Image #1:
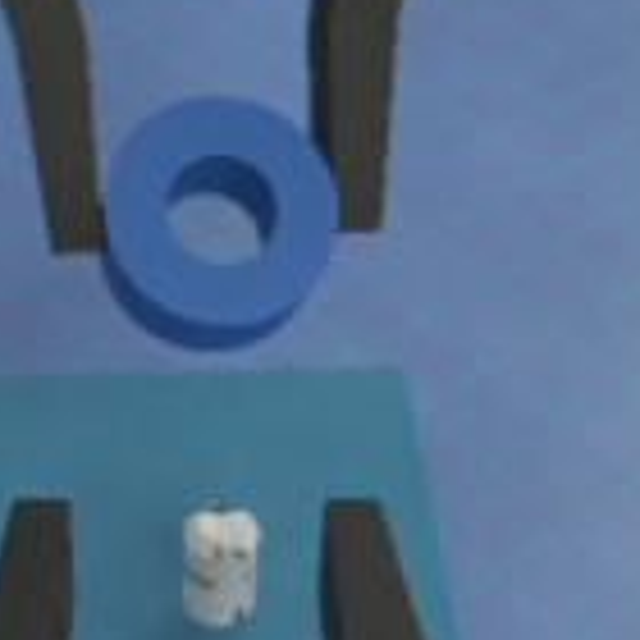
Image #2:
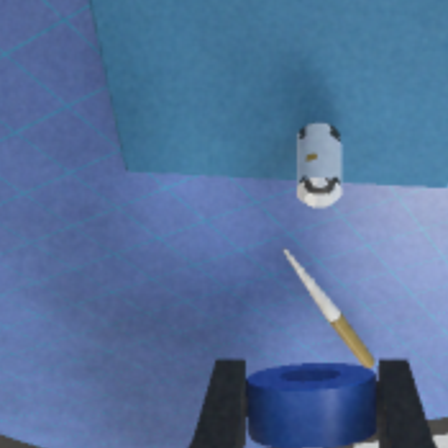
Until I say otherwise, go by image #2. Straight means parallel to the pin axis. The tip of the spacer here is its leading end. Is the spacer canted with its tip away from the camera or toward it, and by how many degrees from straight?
Tip toward the camera, 34°
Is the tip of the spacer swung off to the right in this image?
No.
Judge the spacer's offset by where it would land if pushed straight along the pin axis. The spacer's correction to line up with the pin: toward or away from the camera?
Away
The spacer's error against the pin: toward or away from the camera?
Toward
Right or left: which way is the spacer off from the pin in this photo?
It's off to the left.
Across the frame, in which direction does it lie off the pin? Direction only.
left
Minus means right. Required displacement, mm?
-2.1 mm
